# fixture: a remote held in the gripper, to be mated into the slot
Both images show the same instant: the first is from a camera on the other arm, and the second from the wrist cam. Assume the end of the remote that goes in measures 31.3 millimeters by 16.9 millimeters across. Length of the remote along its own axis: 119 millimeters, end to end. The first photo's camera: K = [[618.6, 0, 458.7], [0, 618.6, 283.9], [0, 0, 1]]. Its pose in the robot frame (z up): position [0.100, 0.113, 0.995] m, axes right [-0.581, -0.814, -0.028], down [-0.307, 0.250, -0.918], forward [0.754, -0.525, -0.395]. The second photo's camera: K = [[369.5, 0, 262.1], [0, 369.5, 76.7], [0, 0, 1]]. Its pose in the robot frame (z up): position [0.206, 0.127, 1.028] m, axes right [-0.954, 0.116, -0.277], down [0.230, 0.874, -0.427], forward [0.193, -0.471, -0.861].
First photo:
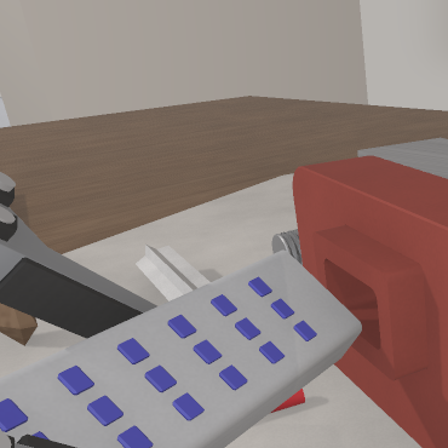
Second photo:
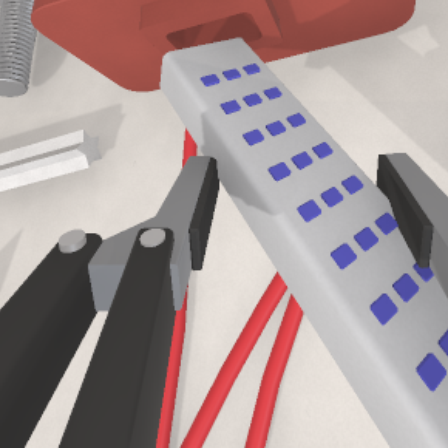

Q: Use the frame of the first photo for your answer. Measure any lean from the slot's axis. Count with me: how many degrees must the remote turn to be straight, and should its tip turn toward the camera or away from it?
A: 27 degrees, toward the camera.
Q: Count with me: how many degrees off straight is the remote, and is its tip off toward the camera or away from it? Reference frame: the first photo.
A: 27 degrees, away from the camera.
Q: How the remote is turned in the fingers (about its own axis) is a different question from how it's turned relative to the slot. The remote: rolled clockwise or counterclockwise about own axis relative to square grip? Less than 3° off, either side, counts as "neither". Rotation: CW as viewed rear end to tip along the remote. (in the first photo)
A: clockwise
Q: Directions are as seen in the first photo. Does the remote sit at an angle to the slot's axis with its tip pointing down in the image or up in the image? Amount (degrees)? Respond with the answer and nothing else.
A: 11° up
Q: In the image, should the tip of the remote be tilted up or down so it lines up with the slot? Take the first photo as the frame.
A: down
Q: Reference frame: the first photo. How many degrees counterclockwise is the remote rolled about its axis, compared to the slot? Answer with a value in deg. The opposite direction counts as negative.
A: -37
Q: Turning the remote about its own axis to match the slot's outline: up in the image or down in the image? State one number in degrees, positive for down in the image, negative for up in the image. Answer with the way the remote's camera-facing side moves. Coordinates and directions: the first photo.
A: -37
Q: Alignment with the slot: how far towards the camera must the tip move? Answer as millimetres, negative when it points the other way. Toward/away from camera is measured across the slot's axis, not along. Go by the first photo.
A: 5
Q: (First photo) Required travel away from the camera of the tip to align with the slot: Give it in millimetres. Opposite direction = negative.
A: -5
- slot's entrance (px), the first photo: [350, 302]
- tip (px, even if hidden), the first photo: [311, 305]
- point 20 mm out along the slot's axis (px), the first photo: [281, 322]
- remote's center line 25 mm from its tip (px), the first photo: [246, 344]
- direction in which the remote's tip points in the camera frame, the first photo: [0.42, -0.35, 0.84]
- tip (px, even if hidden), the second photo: [202, 62]
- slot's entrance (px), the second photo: [215, 36]
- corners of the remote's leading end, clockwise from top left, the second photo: [163, 52], [241, 37], [233, 69], [160, 88]
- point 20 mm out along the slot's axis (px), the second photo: [218, 85]
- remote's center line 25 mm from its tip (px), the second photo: [239, 110]
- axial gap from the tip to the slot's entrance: 9 mm
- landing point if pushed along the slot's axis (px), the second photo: [201, 40]
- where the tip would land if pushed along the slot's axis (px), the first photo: [342, 296]
